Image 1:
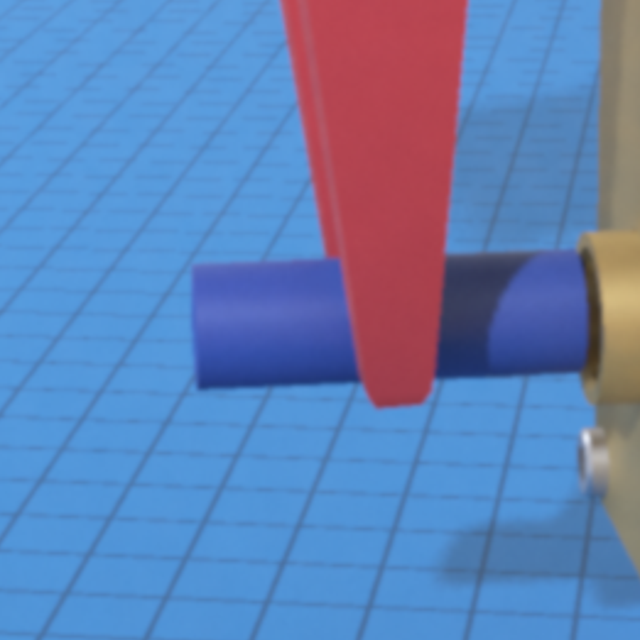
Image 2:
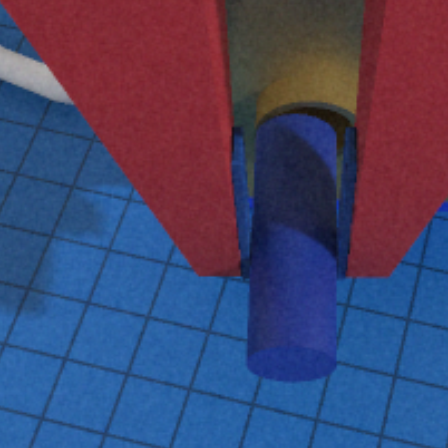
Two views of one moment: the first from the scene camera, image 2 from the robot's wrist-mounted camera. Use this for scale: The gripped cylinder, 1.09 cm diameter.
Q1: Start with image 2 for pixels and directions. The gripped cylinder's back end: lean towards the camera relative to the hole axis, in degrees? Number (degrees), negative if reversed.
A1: -0.1
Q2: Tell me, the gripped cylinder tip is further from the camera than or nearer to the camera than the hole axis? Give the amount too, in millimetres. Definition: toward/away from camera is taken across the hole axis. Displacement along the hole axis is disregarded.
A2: nearer, 0.1 mm
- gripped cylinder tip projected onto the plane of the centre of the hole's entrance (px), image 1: (583, 310)
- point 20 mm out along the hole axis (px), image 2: (308, 265)
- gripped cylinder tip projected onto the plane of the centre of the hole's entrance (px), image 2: (296, 134)
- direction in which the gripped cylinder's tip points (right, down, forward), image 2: [0.00, -0.88, 0.47]
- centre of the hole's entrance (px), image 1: (587, 318)
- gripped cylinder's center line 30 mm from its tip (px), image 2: (292, 342)
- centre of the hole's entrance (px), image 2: (310, 135)
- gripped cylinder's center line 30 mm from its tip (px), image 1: (228, 325)
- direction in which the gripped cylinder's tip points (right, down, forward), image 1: [0.99, -0.04, 0.10]
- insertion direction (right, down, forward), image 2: [0.01, -0.88, 0.47]
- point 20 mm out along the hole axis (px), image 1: (355, 328)
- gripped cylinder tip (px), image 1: (575, 310)
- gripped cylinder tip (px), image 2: (296, 138)
